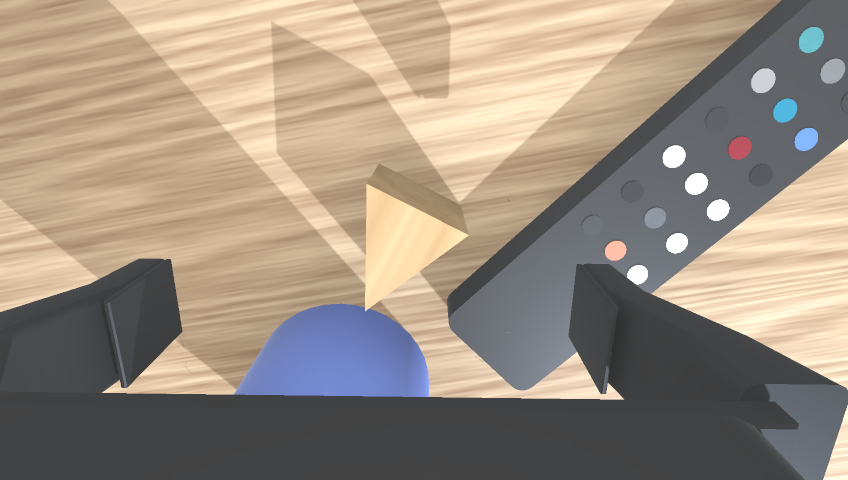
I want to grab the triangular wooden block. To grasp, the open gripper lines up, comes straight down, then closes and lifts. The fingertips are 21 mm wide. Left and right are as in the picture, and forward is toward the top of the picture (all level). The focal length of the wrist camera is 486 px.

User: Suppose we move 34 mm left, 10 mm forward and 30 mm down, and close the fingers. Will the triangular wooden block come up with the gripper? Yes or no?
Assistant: No

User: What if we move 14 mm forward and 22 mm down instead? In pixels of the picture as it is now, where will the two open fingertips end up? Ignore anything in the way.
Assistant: (205, 222) and (555, 226)

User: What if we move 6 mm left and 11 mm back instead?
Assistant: (161, 333) and (546, 337)

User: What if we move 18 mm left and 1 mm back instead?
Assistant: (111, 300) and (504, 304)

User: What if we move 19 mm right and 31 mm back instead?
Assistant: (258, 395) and (626, 400)

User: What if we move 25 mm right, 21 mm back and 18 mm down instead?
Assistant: (294, 334) and (628, 338)
